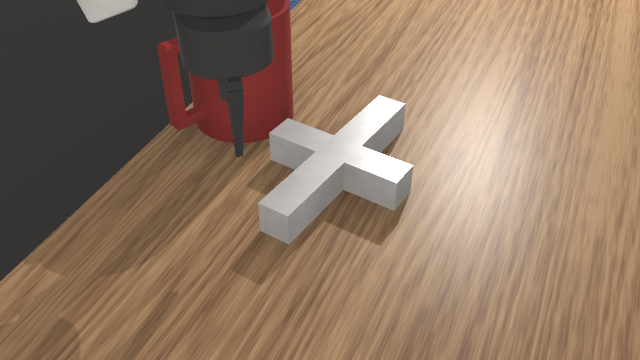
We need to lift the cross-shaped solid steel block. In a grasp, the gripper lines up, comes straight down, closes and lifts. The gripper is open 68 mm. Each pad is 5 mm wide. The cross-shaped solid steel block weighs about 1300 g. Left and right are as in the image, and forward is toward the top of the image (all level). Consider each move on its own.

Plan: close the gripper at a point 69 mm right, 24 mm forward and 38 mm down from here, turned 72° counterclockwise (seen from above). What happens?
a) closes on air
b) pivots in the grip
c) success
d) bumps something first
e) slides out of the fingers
d

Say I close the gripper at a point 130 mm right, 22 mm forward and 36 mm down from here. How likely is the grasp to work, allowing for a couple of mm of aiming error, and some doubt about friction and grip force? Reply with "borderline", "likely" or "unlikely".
unlikely

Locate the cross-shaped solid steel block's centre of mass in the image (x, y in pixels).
[338, 162]

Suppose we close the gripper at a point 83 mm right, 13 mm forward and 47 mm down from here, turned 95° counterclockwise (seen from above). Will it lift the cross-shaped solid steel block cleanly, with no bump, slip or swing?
Yes

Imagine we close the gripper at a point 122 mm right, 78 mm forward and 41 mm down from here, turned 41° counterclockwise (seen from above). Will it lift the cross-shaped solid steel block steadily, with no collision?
No

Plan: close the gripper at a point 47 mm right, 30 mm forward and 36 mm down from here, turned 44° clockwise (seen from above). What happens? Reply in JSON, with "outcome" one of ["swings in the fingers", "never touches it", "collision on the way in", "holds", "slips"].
{"outcome": "swings in the fingers"}

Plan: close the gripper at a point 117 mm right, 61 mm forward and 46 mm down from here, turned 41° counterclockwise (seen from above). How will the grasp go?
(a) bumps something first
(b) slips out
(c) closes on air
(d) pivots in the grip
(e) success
d
